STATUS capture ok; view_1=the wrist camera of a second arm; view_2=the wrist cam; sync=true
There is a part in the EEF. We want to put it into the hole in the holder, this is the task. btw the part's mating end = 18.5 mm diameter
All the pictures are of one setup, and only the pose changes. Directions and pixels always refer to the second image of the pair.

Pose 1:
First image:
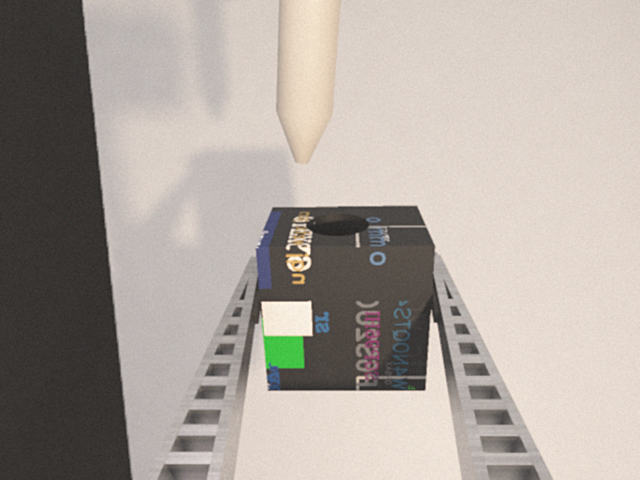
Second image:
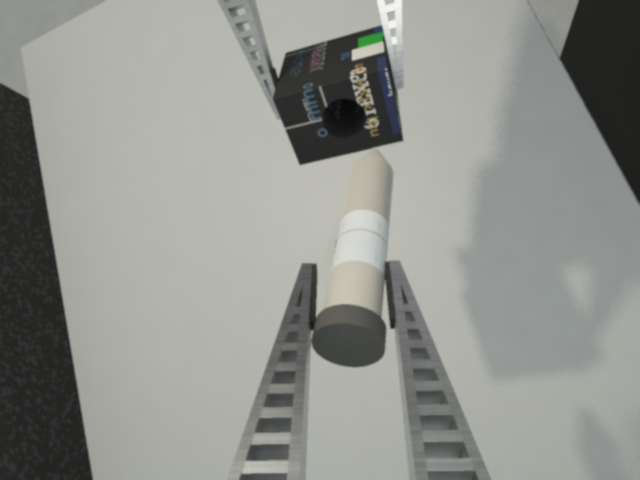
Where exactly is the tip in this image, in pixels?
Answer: (374, 153)
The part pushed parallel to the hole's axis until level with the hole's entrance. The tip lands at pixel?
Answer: (374, 131)

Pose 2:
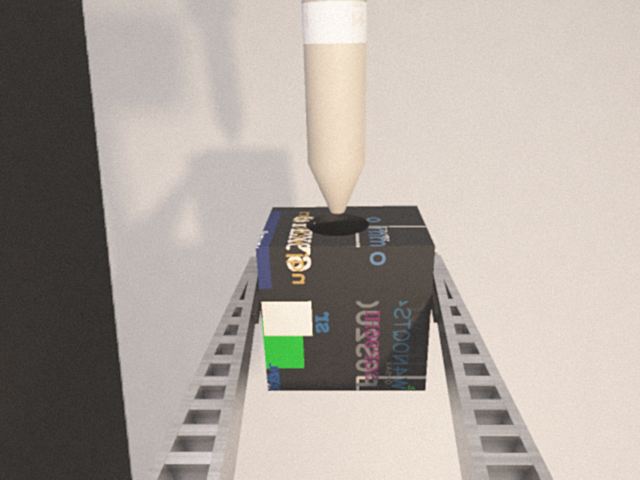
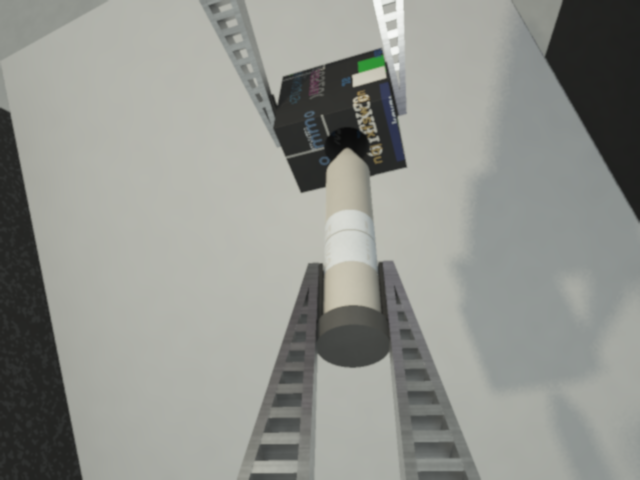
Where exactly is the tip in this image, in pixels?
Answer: (347, 152)
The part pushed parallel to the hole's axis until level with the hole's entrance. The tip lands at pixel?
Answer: (347, 147)

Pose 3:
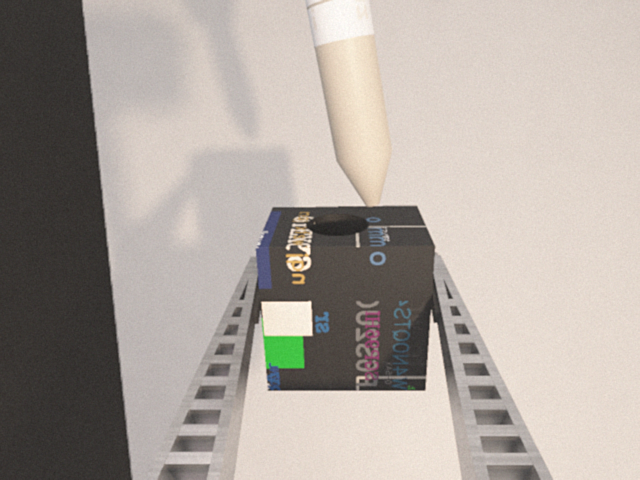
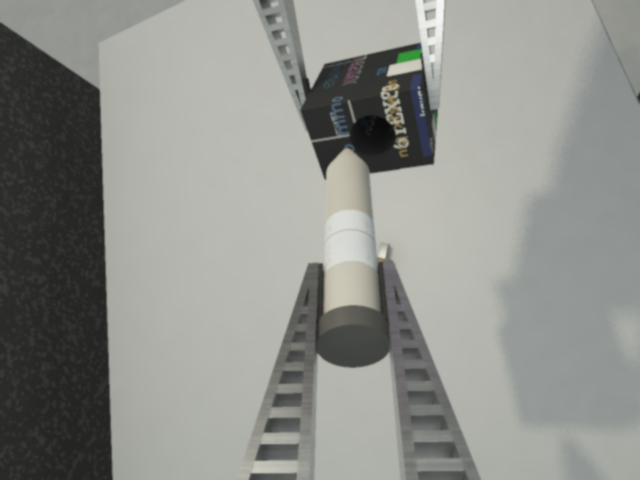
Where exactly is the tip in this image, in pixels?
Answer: (347, 152)
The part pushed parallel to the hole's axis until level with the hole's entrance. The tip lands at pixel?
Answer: (349, 146)

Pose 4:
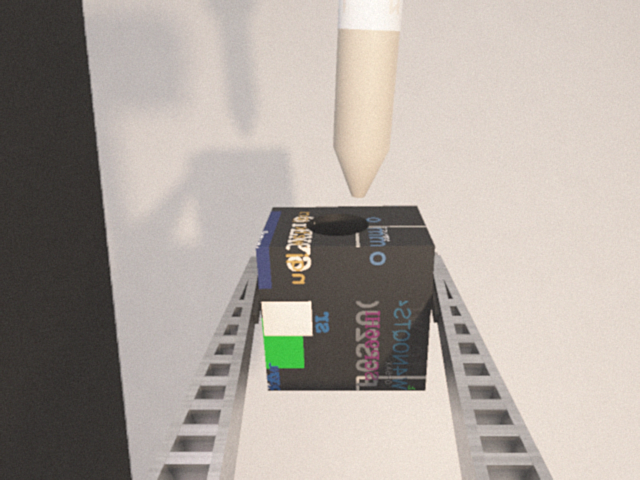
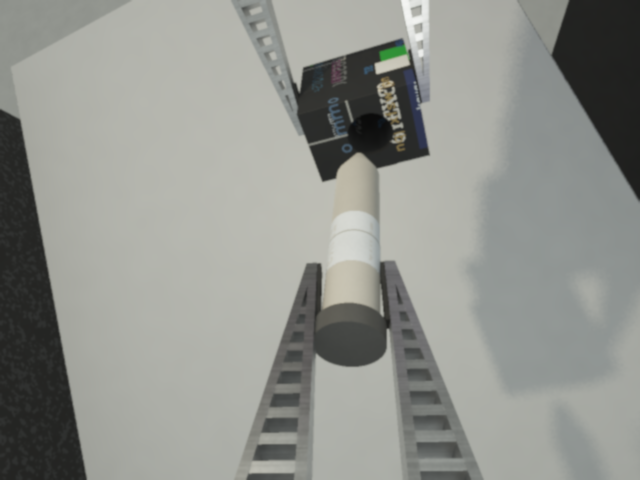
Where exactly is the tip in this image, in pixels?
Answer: (359, 157)
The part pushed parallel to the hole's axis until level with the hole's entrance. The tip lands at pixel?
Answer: (358, 147)

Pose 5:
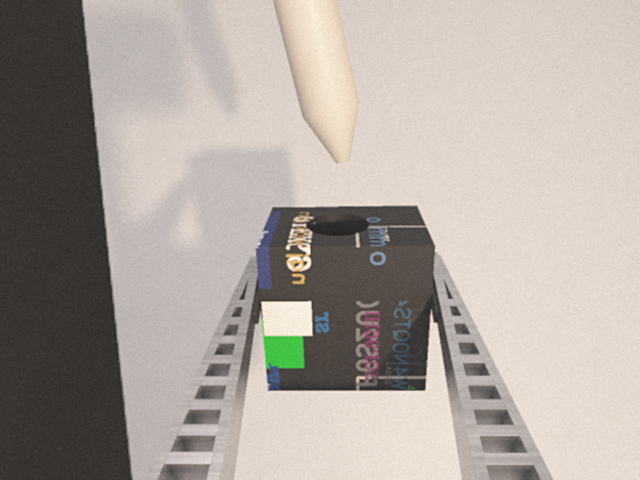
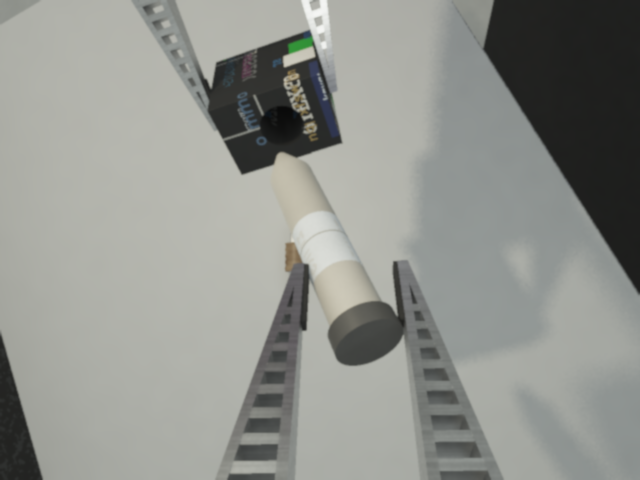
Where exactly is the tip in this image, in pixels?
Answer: (281, 156)
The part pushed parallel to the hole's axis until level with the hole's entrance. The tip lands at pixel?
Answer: (280, 132)
